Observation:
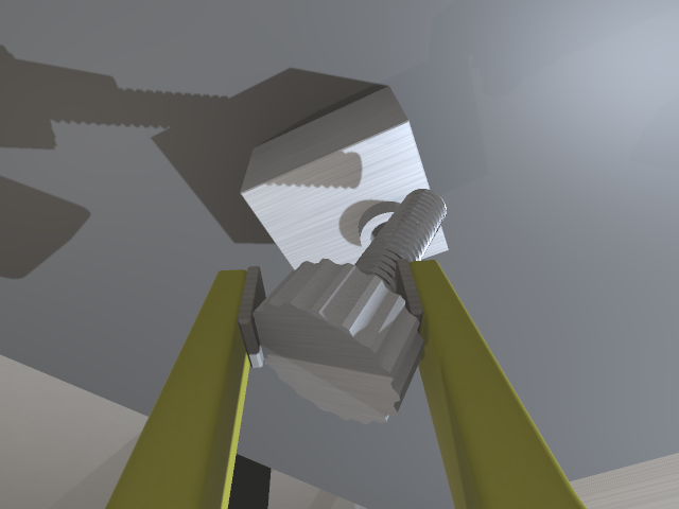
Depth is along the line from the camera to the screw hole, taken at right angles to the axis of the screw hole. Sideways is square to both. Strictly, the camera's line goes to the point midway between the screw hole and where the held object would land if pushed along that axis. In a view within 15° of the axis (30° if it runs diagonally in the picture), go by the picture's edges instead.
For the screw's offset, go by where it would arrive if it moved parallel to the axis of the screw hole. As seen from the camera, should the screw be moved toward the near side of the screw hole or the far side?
far

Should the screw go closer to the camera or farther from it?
Farther

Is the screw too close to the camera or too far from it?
Too close

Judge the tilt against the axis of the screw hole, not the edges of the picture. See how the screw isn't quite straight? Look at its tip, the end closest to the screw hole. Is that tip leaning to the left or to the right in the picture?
Right

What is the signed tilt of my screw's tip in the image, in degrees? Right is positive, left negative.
29.6°

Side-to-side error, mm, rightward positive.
12.5 mm
